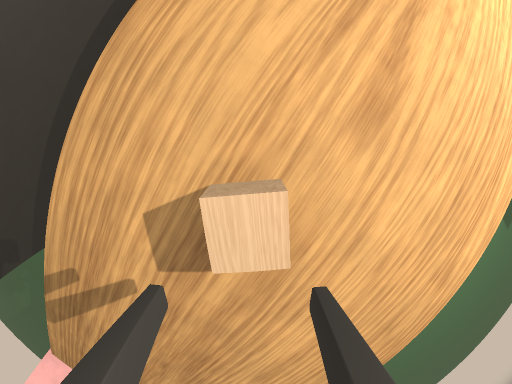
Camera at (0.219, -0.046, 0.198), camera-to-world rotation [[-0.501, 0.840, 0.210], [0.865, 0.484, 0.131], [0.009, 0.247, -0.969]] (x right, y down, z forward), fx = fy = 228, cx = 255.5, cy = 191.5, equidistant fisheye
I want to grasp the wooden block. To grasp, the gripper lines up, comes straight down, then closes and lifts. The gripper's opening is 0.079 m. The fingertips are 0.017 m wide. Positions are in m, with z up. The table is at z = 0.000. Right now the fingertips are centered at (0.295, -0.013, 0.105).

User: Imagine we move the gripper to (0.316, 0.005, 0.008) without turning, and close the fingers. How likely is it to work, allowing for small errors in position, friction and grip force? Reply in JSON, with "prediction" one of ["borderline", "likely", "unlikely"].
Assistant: {"prediction": "borderline"}
